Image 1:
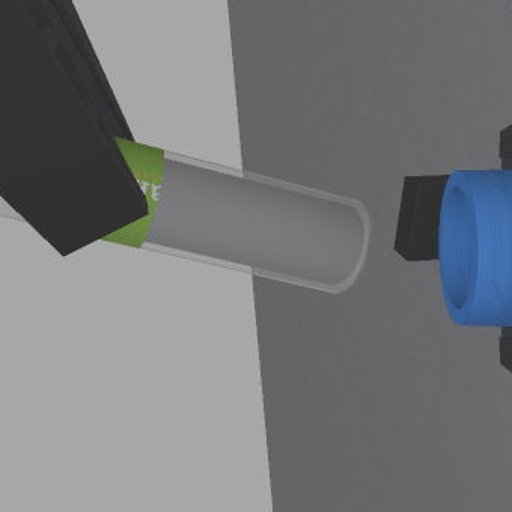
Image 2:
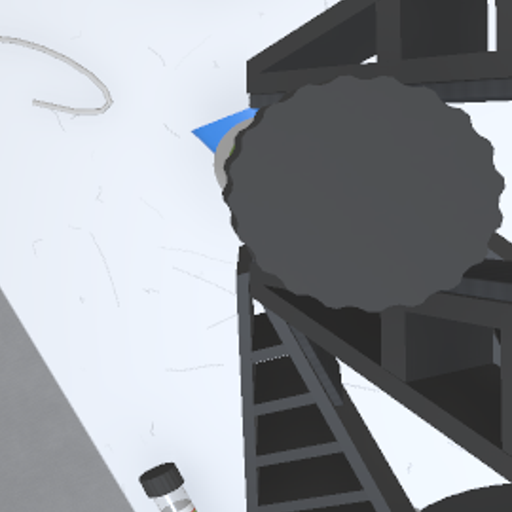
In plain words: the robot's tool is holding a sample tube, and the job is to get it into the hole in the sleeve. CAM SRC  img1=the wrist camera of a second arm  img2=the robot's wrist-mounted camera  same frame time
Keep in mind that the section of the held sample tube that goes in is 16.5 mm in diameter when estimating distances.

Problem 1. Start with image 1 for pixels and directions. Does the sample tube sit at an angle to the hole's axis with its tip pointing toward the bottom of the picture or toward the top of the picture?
Down
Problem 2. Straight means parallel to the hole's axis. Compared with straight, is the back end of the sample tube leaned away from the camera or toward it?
Toward the camera
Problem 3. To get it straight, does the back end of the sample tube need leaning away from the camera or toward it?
Away from the camera
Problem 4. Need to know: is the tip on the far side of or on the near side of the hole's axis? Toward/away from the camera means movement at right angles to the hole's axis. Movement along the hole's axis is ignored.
Far side
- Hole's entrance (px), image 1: (456, 247)
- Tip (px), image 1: (348, 247)
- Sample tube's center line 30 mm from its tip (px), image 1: (182, 206)
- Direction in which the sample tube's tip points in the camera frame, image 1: [0.96, 0.23, 0.18]
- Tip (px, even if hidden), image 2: (266, 164)
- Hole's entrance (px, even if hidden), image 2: (322, 241)
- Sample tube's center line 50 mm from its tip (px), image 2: (316, 179)
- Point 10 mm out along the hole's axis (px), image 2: (307, 231)
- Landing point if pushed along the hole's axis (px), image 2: (290, 181)
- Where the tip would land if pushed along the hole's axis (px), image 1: (438, 248)
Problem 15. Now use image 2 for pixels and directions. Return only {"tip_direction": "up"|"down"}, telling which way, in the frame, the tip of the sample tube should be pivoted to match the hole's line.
{"tip_direction": "down"}
